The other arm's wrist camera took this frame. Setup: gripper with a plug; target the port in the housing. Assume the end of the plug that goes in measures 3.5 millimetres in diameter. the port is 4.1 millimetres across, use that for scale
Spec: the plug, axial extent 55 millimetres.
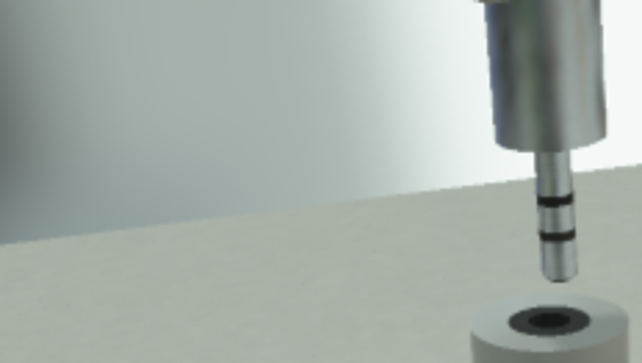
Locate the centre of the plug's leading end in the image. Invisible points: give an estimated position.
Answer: (560, 278)
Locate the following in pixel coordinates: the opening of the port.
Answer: (549, 321)
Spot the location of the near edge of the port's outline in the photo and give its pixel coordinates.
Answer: (549, 328)
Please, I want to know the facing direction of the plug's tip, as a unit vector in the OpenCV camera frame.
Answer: [0.07, 0.91, 0.41]
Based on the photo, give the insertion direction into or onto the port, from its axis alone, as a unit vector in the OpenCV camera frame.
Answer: [0.04, 0.92, 0.39]
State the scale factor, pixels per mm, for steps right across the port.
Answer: 10.4
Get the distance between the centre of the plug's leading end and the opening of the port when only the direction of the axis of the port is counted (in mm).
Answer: 4.2
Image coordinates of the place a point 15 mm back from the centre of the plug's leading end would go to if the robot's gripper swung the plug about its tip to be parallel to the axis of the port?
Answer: (556, 124)
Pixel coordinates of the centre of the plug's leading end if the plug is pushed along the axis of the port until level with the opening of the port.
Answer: (561, 318)
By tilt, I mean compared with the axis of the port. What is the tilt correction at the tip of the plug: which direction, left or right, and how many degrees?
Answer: Left, 2°
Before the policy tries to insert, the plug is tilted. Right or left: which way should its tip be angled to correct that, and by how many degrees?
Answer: Left, 2 degrees
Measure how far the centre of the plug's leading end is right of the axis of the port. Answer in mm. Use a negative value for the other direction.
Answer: +1.2
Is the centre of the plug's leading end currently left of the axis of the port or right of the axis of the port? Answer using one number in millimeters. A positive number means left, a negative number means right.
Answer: -1.2
